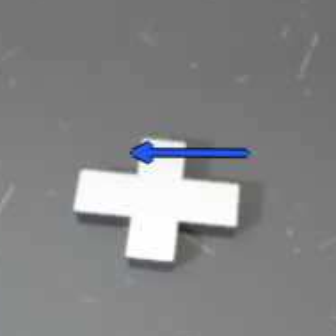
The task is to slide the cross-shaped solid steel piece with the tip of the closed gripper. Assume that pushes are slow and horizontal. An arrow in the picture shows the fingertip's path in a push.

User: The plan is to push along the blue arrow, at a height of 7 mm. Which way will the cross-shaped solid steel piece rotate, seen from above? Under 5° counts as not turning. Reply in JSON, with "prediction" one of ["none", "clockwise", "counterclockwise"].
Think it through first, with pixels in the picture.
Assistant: The push goes from [246, 153] to [134, 152].
In the picture, it goes mostly left.
The center of mass is at [157, 204].
The push's line passes above the center of mass.
Pushing left, above the center of mass, turns it counterclockwise.
Answer: {"prediction": "counterclockwise"}
